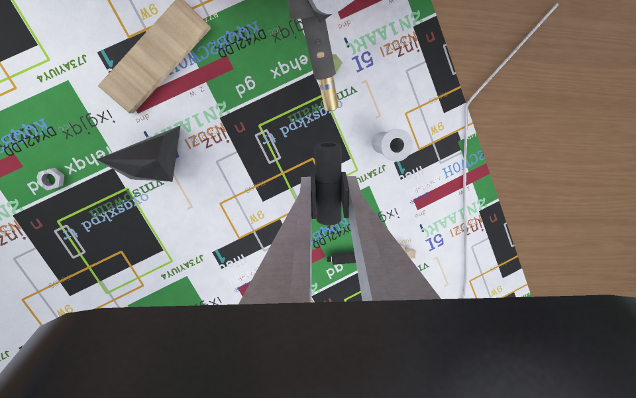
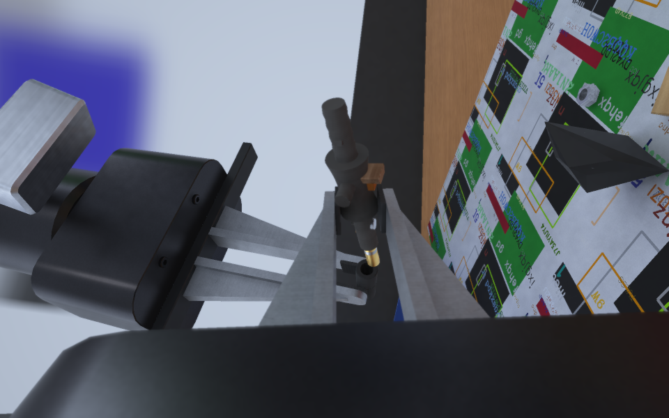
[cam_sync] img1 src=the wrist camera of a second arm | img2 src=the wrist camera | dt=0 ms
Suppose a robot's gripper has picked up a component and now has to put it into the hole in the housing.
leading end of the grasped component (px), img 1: (331, 107)
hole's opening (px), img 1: (328, 145)
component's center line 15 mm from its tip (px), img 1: (322, 63)
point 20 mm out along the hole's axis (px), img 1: (327, 83)
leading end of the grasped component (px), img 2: (373, 262)
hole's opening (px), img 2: (366, 268)
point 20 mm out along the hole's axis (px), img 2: (367, 248)
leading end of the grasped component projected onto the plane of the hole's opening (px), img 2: (372, 273)
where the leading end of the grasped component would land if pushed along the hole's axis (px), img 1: (332, 142)

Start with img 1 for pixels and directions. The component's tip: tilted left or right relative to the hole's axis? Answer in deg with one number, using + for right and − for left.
11

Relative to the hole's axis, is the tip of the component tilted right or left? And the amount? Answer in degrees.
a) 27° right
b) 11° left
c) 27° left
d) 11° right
d

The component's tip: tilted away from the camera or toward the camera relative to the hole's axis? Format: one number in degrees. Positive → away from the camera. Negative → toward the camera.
14

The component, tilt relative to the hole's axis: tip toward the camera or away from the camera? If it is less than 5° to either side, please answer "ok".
away

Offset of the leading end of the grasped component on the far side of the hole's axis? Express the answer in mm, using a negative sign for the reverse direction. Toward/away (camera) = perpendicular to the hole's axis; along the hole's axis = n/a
2.9

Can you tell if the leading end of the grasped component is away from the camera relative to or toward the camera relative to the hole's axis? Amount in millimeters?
2.9 mm away

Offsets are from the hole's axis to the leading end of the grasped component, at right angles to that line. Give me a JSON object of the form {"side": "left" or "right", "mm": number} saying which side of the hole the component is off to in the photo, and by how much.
{"side": "right", "mm": 1.4}

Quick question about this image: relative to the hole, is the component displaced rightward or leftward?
It's displaced rightward.

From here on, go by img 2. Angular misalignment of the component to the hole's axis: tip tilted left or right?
right

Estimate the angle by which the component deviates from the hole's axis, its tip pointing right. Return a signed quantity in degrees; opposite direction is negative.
12

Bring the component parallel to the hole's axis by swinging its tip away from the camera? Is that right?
yes

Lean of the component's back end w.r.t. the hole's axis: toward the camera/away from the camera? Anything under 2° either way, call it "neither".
away
